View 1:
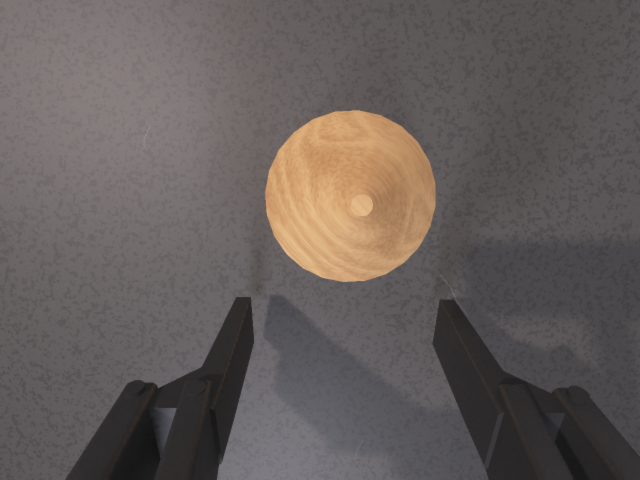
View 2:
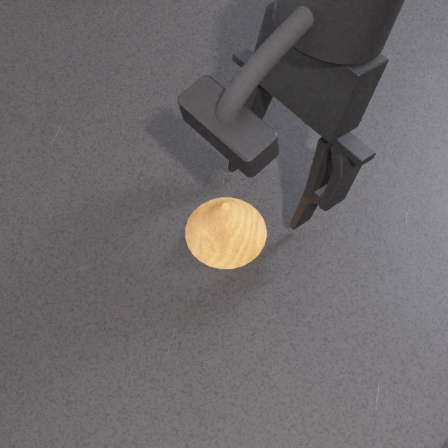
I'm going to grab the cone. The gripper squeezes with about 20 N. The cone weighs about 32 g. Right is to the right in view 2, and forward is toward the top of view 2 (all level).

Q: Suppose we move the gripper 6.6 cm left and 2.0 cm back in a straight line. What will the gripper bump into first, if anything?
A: The cone
